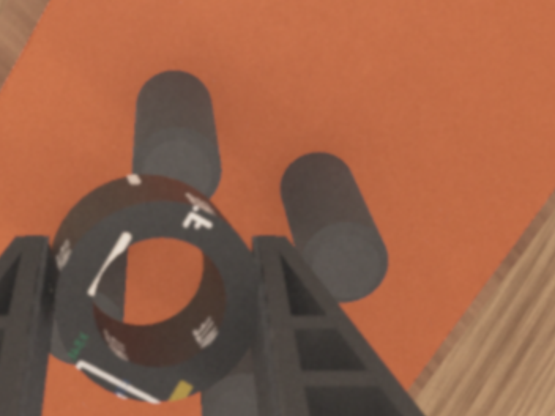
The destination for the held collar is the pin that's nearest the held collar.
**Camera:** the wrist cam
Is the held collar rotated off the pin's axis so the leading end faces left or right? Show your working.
Leading end at [143, 266]
10 mm back along its center line: [151, 285]
If it were straight, that would be at [142, 294]
The difference has a component of 9.8 px right
At about 7.18 px/mm, that's 9.8 / 7.18 = 1.4 mm
Its back end leans asin(1.4 / 10) = 8° that way, so its leading end points left
Answer: Left
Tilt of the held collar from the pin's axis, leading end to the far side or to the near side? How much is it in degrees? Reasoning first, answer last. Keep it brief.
Leading end at [143, 266]
10 mm back along its center line: [151, 285]
If it were straight, that would be at [142, 294]
The difference has a component of 8.6 px to the near side
At about 6.56 px/mm, that's 8.6 / 6.56 = 1.3 mm
Its back end leans asin(1.3 / 10) = 7° that way, so its leading end points to the far side
Answer: Far side, 7°
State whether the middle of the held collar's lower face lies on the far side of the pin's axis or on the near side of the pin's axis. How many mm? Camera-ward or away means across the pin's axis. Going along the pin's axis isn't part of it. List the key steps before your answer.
Leading end at [143, 266], pin at [176, 174]
Gap along the axis ≈ 47.9 mm
Pushed straight on, it lands at [146, 164]
Its miss has a component of 10.3 px to the near side
Scale that way ≈ 5.14 px/mm
Offset = 10.3 / 5.14 = 2.0 mm
Answer: Near side, 2.0 mm
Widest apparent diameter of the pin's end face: 70 px
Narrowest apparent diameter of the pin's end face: 65 px
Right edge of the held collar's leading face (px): [235, 262]
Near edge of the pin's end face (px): [176, 140]
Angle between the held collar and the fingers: 20°
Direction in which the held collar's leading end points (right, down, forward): [-0.14, -0.21, 0.97]
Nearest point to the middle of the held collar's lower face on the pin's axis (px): [181, 278]
